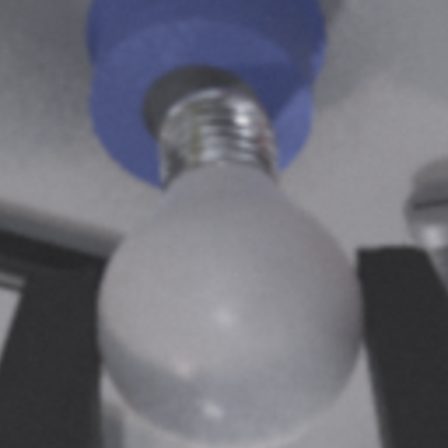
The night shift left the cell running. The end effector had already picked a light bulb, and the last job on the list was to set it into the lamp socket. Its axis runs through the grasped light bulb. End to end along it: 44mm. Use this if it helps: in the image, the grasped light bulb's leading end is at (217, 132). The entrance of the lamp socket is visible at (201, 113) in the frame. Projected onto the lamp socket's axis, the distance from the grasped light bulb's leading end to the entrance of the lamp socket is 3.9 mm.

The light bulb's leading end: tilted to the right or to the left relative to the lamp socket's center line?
left
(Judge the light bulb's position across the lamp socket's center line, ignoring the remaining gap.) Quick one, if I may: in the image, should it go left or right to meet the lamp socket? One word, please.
left
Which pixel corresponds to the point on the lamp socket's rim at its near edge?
(204, 64)
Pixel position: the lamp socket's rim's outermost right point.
(260, 117)
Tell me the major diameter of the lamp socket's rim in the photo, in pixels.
119 px
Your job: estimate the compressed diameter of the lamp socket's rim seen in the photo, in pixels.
93 px
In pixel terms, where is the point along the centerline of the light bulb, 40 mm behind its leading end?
(236, 389)
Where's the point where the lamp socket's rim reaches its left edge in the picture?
(141, 108)
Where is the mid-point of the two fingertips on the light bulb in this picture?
(227, 276)
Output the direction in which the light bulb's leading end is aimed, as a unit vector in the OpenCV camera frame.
[-0.09, -0.67, 0.74]
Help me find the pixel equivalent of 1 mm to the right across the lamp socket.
8.2
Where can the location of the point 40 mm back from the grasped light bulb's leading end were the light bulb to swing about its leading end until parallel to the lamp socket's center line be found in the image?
(202, 388)
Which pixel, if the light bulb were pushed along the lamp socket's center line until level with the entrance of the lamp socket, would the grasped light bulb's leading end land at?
(218, 112)
